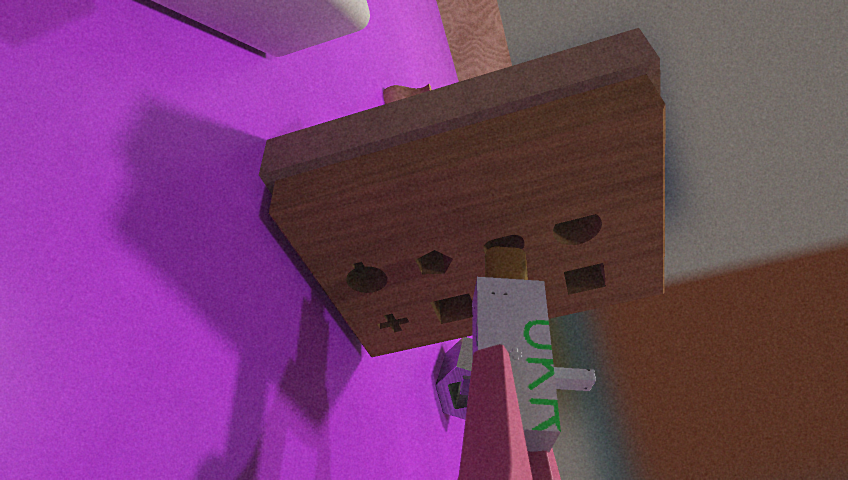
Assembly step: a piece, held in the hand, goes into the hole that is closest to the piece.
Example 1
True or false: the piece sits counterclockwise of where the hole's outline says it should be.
False.

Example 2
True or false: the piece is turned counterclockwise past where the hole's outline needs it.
False

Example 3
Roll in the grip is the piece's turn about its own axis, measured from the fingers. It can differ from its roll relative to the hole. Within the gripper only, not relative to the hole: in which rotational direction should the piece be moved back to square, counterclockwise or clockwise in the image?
Counterclockwise

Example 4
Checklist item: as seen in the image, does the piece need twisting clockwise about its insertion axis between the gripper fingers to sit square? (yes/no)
No

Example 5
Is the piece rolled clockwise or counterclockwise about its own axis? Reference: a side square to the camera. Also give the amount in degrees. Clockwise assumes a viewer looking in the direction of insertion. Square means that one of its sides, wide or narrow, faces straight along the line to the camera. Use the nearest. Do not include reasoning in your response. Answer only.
Clockwise, 11 degrees

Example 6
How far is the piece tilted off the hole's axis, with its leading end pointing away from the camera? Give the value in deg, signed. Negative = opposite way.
-1

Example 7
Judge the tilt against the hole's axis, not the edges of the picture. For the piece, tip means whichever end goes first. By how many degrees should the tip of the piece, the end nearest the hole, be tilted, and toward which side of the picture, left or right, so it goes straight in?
6° to the left

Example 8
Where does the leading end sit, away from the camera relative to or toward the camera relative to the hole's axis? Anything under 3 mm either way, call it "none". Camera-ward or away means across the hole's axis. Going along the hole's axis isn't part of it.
Toward

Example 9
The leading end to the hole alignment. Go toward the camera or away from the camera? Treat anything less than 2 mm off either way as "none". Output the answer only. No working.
Away
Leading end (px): (505, 255)
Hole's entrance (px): (503, 246)
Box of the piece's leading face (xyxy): [485, 246, 524, 263]
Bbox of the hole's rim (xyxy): [483, 234, 524, 257]
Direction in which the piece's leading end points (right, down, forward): [0.05, -0.75, 0.66]
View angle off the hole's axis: 48 degrees

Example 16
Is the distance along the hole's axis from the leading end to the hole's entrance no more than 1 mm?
No
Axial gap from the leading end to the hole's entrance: 6.5 mm
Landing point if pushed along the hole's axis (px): (501, 235)
